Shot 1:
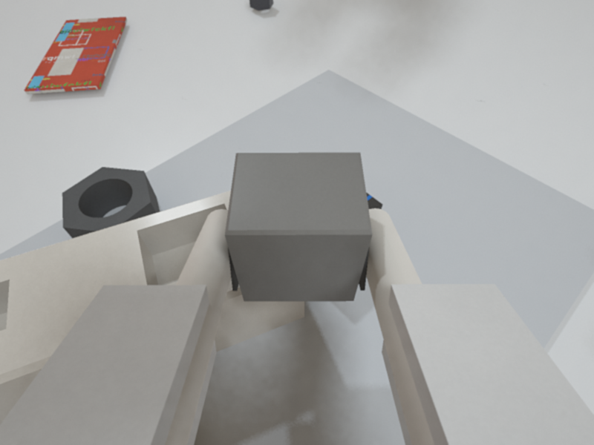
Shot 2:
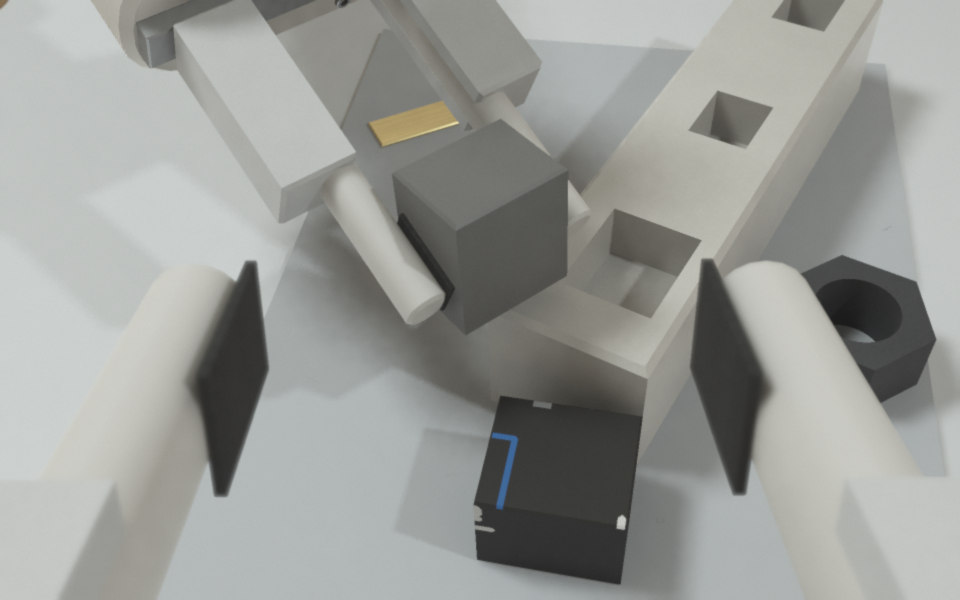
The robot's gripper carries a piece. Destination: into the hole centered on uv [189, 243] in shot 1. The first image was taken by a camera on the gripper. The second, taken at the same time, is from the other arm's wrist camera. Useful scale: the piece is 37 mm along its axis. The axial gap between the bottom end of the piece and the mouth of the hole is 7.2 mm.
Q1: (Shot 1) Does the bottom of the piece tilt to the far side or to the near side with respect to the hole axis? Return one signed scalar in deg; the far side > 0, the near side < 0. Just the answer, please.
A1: 1

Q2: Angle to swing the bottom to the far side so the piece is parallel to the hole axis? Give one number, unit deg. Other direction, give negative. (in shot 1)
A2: -1

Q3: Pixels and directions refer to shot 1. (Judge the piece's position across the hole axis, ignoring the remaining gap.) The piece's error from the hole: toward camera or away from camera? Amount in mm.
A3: Toward camera, 24.3 mm.

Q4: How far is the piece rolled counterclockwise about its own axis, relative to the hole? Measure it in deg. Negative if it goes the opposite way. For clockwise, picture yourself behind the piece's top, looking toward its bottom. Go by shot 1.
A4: -22

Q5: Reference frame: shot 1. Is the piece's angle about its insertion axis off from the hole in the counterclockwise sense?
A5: No.

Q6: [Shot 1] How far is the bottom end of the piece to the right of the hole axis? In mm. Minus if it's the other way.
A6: 33.8

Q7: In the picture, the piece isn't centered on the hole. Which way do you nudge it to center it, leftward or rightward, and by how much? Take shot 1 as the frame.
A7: Leftward, 33.8 mm
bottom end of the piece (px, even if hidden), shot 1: (298, 264)
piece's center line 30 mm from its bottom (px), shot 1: (298, 206)
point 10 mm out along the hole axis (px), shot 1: (182, 226)
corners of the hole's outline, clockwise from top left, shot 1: (136, 230), (224, 203), (245, 257), (148, 291)
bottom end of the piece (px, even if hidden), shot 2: (486, 279)
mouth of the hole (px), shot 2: (631, 260)
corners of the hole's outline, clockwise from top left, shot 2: (614, 208), (702, 240), (650, 318), (559, 282)
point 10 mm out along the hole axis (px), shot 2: (634, 234)
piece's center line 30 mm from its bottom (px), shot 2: (480, 191)
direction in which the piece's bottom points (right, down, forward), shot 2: [0.06, 0.69, 0.73]
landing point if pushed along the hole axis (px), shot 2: (487, 297)
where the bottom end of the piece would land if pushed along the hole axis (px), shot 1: (298, 275)

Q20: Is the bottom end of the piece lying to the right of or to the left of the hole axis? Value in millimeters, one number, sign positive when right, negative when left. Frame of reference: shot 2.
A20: -38.5

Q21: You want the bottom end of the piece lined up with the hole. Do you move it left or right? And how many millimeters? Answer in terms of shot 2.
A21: right, 38.5 mm

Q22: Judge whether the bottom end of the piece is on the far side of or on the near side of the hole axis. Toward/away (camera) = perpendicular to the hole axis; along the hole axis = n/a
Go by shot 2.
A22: near side
